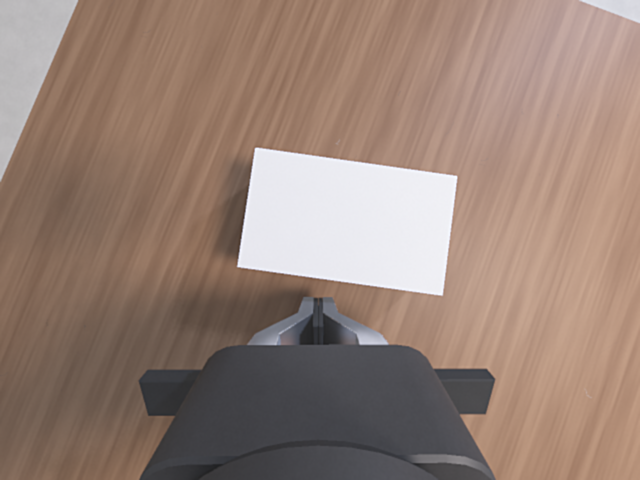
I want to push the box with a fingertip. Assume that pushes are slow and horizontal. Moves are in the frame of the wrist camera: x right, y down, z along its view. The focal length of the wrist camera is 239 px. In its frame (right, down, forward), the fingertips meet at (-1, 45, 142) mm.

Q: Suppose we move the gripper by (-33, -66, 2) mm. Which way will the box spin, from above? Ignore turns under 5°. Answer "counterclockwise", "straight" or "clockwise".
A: clockwise

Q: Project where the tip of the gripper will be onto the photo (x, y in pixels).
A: (263, 205)

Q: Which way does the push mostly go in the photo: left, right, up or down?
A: up

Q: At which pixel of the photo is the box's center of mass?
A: (344, 224)

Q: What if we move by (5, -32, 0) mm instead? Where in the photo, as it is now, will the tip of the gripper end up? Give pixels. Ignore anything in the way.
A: (326, 260)

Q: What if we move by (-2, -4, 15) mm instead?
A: (315, 301)

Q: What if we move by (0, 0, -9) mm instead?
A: (317, 320)

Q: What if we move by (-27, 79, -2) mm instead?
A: (272, 450)

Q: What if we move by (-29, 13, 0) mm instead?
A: (268, 337)
